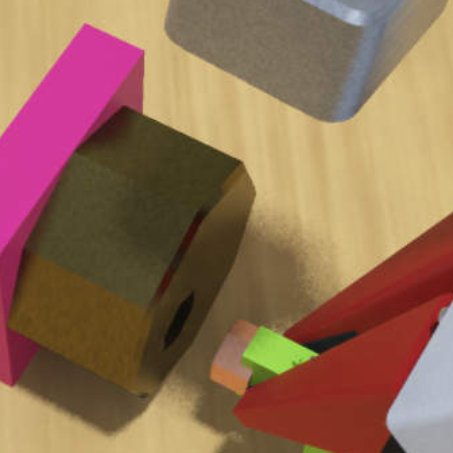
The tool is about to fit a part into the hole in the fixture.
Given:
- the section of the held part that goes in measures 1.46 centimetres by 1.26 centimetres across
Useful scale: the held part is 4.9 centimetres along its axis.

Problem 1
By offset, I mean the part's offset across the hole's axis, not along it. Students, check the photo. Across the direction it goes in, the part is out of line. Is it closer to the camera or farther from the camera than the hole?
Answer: Closer
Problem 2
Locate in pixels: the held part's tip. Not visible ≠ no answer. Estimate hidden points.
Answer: [224, 348]
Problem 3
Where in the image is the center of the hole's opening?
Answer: [179, 320]
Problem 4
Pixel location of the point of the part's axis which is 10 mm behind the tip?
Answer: [265, 368]
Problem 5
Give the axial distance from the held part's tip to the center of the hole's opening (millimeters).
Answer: 12.3 mm
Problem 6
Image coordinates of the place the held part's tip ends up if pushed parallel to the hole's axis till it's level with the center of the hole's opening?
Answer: [174, 322]
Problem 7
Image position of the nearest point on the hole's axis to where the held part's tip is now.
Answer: [228, 345]
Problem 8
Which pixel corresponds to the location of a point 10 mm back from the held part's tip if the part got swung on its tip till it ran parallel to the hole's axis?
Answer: [265, 368]
